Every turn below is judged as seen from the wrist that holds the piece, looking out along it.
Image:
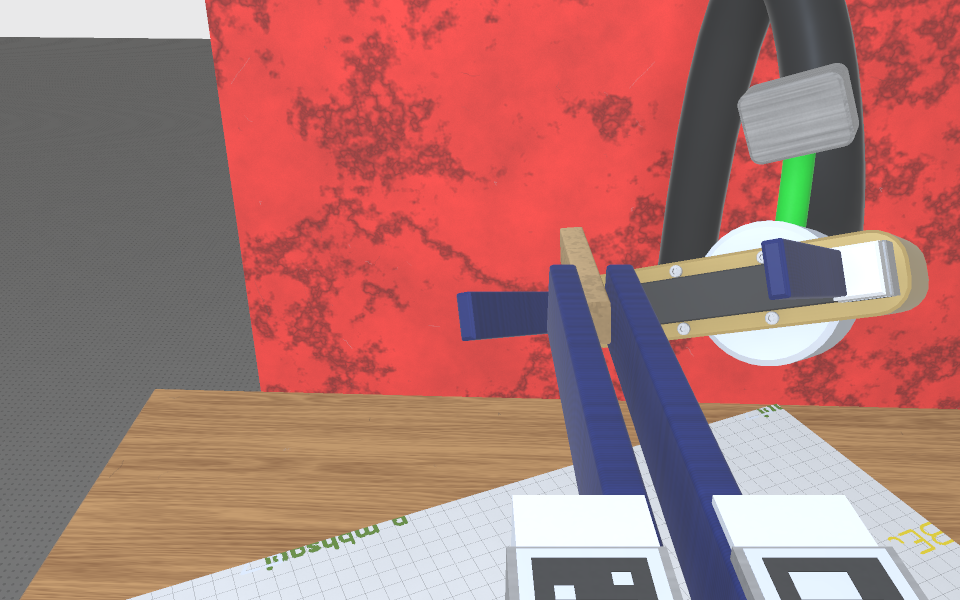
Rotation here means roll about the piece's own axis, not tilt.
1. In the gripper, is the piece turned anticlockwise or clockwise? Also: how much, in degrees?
anticlockwise, 4°

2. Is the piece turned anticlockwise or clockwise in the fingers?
anticlockwise
